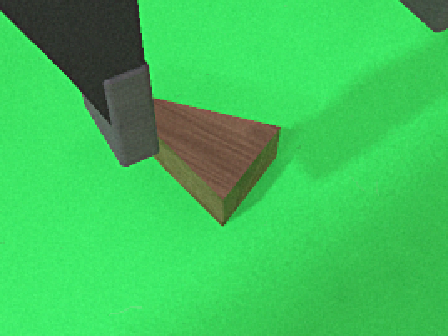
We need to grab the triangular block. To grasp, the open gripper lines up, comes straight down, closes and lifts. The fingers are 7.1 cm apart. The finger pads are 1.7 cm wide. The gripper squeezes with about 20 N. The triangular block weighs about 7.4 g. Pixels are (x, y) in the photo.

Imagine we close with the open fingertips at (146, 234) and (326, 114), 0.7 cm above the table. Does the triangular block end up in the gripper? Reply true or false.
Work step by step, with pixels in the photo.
Way in: clear.
The fingers overlap it by 0.8 cm from their tips.
Width at the pads: 3.0 cm
Once gripped, the pads press on it head-on.
Weight: about 7.4 g
Center of mass: (202, 150), 1.4 cm horizontally from the middle of where it's gripped
The pads can hold that.
Answer: true
